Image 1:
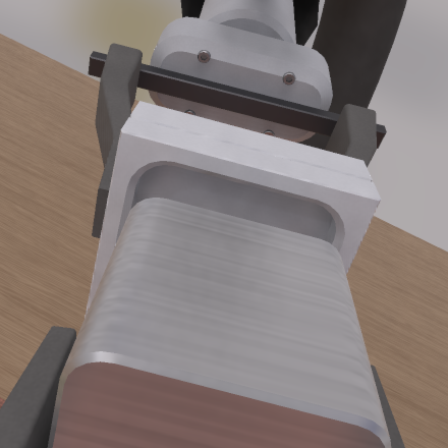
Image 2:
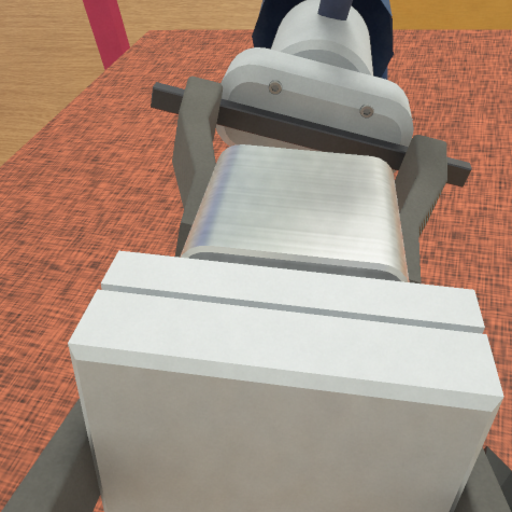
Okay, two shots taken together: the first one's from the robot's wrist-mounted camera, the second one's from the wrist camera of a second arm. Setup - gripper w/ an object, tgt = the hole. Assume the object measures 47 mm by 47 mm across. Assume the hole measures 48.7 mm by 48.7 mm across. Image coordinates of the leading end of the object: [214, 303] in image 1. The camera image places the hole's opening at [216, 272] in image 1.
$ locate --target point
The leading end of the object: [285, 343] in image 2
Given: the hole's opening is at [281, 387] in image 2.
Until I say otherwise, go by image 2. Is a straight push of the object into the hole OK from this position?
Yes. It's lined up and straight, so slide it straight in.
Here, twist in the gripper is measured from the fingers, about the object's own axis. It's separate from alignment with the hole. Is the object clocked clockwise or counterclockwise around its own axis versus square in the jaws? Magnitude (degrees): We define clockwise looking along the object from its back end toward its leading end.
Clockwise, 9.9°
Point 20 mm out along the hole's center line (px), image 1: [211, 325]
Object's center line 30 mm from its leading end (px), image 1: [204, 407]
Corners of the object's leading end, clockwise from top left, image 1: [137, 192], [345, 247], [279, 396], [102, 350]
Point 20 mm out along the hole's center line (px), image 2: [289, 318]
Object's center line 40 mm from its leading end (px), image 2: [297, 238]
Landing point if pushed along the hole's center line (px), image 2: [280, 386]
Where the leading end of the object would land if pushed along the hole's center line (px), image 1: [217, 272]
